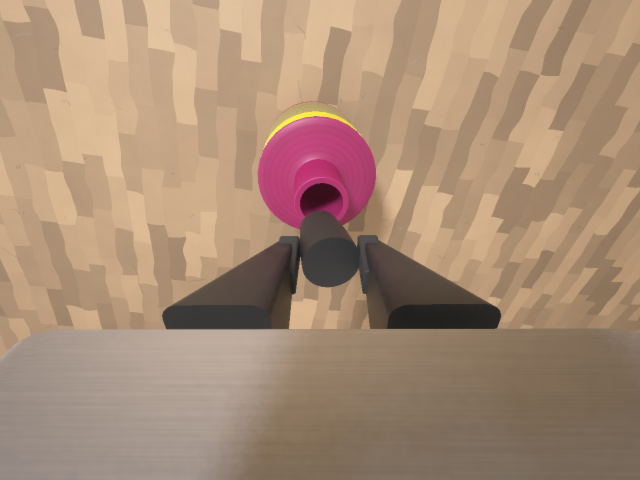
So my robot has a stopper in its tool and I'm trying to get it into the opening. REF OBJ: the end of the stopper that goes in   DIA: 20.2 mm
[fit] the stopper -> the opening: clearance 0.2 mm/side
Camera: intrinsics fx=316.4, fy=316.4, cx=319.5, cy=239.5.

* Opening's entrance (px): [321, 203]
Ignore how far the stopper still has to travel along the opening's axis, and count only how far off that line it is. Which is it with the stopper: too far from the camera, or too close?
Too far from the camera, 3 mm.
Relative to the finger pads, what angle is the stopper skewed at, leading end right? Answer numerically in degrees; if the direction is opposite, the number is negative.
-10
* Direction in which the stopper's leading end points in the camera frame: [-0.16, -0.49, 0.86]
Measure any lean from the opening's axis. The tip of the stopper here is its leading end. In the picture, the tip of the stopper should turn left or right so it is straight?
right
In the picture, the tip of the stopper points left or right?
left
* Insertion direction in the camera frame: [-0.07, -0.50, 0.86]
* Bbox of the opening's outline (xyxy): [300, 183, 343, 222]
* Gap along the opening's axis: 17 mm
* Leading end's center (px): [319, 227]
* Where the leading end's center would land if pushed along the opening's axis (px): [316, 211]
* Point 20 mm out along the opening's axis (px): [325, 223]
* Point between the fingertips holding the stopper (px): [328, 246]
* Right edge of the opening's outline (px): [343, 200]
